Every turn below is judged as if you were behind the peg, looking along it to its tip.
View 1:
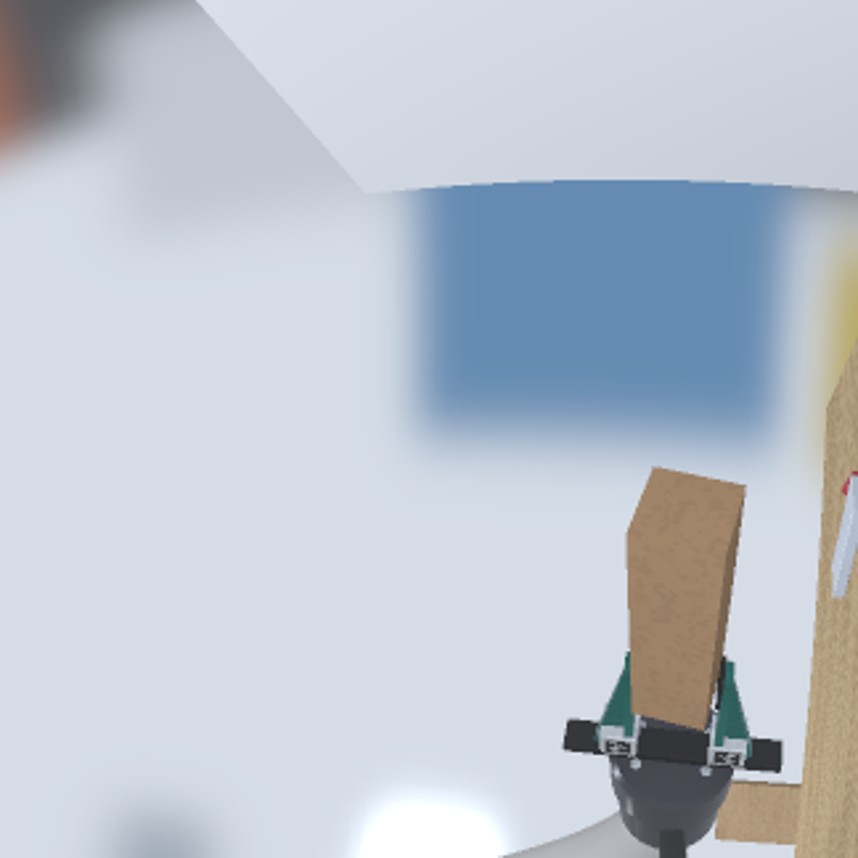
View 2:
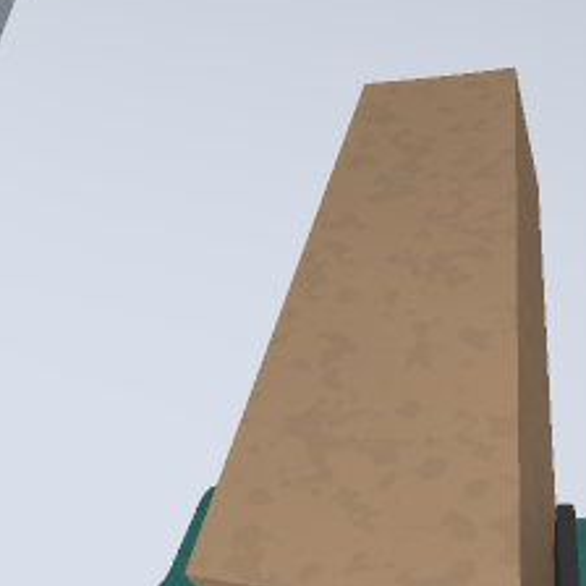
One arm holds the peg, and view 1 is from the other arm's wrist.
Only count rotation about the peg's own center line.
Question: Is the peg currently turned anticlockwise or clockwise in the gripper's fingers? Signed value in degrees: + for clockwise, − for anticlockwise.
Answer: -9
